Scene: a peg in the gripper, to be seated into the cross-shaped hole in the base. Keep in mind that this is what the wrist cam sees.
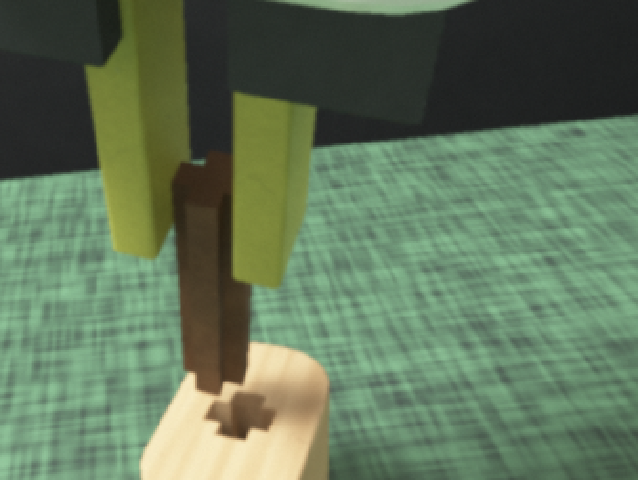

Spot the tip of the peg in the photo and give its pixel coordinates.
(216, 368)

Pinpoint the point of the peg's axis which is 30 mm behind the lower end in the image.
(214, 231)

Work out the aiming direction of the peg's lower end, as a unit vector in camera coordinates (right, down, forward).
[0.03, 0.66, 0.75]

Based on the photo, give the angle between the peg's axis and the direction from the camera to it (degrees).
33 degrees

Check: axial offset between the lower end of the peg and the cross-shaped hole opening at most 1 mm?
no

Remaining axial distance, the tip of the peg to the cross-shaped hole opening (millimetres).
8.5 mm

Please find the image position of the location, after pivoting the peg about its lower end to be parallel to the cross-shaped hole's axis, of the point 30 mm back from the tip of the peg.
(203, 186)

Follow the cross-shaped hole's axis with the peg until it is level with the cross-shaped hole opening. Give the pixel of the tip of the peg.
(219, 412)

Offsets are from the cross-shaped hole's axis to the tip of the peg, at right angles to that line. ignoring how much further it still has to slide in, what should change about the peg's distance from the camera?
make it closer

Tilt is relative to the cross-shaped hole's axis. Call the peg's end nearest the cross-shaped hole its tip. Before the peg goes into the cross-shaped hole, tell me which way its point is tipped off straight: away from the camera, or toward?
Away

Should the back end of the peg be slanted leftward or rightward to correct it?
It should be slanted leftward.

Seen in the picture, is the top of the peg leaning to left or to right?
right

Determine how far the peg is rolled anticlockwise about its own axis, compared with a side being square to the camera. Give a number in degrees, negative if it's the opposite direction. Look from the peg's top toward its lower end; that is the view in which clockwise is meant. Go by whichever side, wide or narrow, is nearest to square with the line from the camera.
-18
